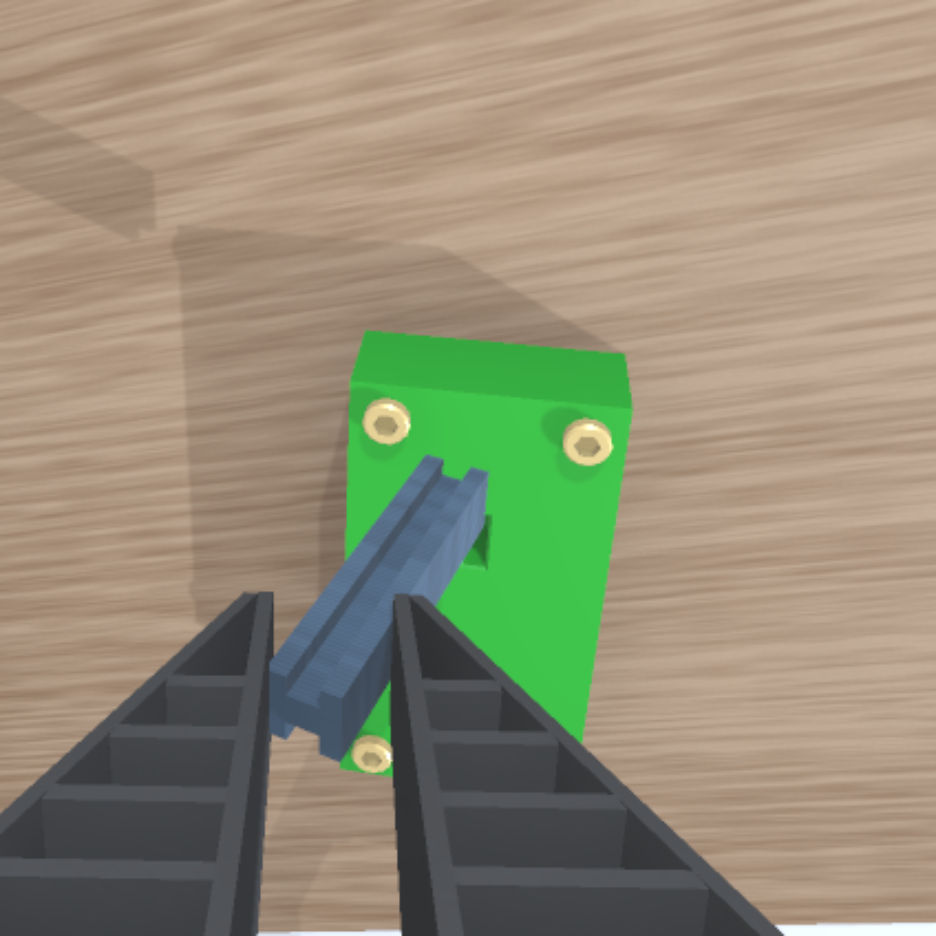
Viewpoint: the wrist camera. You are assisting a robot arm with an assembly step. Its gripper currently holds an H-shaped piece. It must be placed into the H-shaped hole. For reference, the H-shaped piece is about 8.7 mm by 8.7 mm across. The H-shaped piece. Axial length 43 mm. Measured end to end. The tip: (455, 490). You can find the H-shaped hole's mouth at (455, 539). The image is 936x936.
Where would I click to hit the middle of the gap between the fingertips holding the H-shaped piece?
(332, 652)
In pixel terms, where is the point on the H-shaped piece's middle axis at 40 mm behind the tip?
(318, 693)
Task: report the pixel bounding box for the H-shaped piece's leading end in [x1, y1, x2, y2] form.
[423, 456, 488, 524]
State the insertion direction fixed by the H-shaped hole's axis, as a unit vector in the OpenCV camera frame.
[0.17, -0.42, 0.89]
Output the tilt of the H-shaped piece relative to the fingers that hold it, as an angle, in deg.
27.4°
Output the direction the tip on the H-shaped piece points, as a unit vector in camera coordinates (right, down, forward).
[0.45, -0.38, 0.81]
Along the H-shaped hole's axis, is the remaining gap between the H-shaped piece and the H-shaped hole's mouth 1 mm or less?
No
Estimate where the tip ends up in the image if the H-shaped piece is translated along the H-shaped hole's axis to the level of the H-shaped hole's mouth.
(460, 443)
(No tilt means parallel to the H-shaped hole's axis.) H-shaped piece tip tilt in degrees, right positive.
16.9
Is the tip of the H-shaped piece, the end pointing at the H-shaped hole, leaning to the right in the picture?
Yes
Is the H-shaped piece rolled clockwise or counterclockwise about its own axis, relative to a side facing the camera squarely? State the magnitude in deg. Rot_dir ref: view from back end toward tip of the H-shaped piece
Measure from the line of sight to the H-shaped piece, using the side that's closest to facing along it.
Counterclockwise, 23.7°
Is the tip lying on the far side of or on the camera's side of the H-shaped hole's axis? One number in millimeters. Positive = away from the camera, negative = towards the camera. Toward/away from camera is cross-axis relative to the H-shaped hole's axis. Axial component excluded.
-16.8
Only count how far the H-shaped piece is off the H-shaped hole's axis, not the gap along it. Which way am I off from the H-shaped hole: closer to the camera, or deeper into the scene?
Closer to the camera.
